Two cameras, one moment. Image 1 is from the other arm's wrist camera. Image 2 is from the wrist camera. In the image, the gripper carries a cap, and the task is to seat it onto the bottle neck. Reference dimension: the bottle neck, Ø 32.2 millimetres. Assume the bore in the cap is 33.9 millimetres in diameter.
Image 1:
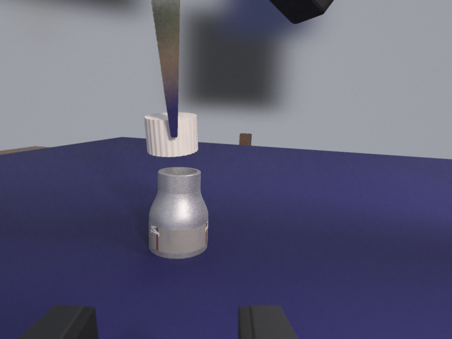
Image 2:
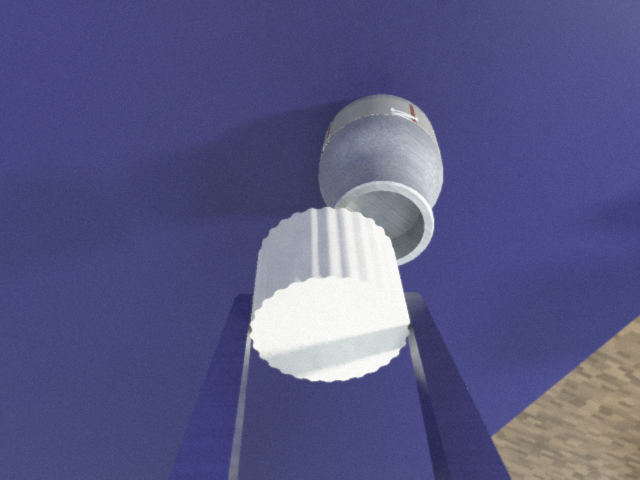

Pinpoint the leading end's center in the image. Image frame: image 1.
(173, 150)
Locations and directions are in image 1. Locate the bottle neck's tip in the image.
(179, 170)
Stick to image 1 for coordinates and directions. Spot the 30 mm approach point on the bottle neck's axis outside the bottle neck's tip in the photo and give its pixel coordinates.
(180, 131)
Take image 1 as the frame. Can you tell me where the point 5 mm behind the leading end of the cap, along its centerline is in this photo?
(172, 143)
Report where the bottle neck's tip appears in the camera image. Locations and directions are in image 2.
(381, 228)
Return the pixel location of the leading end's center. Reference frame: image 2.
(326, 262)
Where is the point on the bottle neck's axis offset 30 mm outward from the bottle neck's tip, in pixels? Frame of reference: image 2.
(382, 291)
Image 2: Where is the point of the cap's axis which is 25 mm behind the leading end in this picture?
(329, 328)
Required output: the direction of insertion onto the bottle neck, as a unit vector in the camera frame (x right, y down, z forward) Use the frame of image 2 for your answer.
[0.09, -0.56, 0.82]
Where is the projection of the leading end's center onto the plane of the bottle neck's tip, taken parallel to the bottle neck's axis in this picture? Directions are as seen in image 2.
(329, 236)
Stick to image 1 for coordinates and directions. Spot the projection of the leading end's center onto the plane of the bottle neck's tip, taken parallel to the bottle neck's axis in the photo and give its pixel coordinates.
(172, 166)
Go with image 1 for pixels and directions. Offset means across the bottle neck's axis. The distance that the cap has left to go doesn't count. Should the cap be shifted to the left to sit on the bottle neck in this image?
No
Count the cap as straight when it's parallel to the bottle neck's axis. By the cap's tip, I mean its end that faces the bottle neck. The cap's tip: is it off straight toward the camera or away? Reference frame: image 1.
Away, by 7°.
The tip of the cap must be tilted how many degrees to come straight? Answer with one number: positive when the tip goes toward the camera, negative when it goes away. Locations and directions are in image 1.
+7°
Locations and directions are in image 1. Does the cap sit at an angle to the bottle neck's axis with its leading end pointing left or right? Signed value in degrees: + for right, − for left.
+4
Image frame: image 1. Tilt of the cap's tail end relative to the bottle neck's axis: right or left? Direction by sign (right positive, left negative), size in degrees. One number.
-4
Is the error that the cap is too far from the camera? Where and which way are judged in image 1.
Yes
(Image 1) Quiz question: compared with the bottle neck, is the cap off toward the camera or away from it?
Away from it
